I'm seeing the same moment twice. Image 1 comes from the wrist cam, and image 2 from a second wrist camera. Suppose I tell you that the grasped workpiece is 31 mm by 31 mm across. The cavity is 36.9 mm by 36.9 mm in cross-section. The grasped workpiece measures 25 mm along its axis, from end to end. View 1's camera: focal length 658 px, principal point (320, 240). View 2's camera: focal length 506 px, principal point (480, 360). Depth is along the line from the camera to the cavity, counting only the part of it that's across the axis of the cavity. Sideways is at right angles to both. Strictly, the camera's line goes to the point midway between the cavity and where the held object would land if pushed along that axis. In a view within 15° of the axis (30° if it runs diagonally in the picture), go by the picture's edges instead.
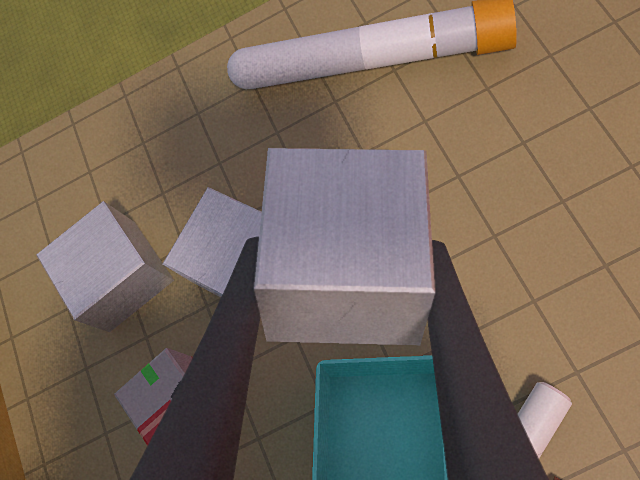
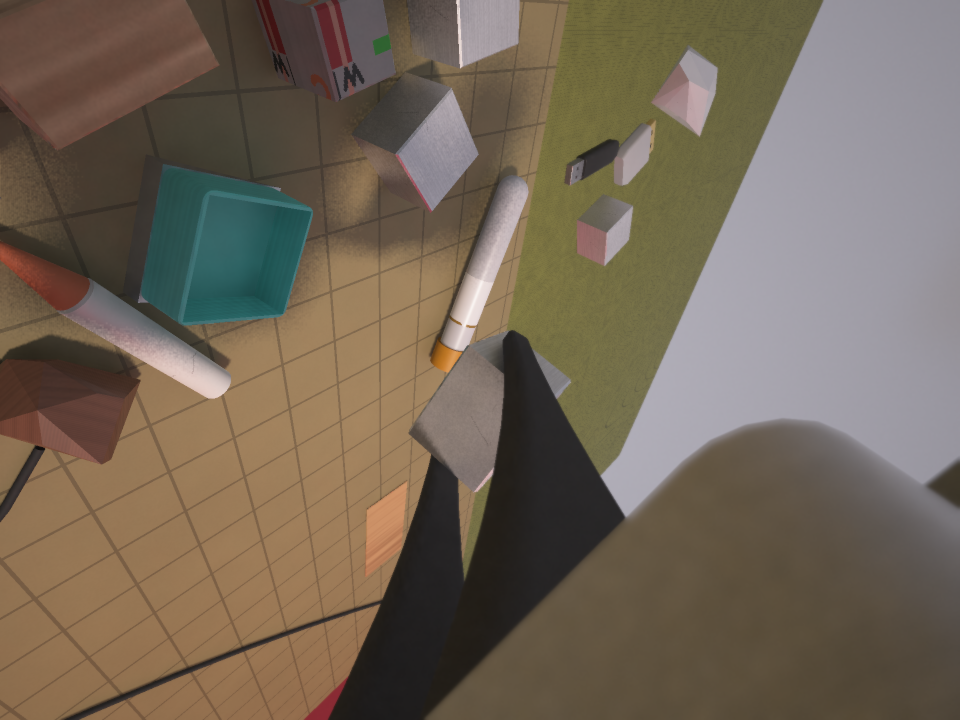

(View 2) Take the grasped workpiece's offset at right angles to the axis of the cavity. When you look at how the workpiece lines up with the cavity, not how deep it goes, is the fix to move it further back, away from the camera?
No
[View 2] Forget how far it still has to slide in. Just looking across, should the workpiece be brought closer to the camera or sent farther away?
closer
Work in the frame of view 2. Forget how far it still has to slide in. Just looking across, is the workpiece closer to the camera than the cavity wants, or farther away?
farther away
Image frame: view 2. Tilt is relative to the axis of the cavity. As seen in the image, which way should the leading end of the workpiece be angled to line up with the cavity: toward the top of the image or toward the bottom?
bottom
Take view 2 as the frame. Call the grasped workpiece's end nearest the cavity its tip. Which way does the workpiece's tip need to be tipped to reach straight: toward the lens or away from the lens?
Away from the lens, by 7°.
